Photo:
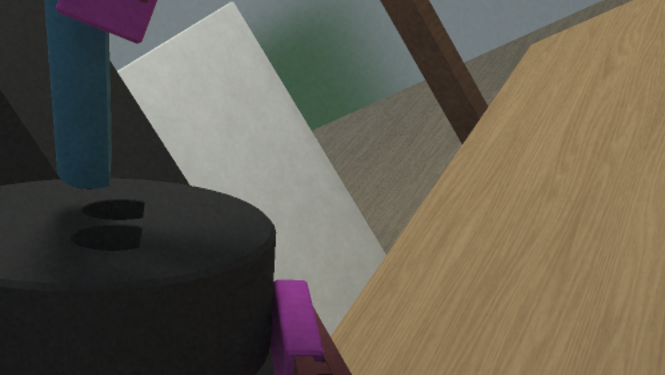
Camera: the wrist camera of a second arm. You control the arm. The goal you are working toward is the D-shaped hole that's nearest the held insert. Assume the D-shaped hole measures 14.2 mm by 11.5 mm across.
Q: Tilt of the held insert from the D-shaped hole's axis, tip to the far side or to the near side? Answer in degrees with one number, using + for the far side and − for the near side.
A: 22
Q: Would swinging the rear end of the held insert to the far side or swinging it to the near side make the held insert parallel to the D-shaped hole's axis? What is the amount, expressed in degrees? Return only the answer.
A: Far side, 22°
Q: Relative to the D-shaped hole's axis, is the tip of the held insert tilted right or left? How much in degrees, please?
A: Right, 1°
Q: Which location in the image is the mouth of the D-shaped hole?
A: (120, 209)
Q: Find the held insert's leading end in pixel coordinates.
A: (91, 170)
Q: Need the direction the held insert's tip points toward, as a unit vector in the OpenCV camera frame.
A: [-0.04, 0.80, 0.60]
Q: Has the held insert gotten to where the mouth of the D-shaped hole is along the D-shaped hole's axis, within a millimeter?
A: No
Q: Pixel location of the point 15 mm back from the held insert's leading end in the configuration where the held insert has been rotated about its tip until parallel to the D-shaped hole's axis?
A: (90, 88)
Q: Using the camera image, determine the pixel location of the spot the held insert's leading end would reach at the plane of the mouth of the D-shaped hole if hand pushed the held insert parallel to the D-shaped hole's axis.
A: (91, 208)
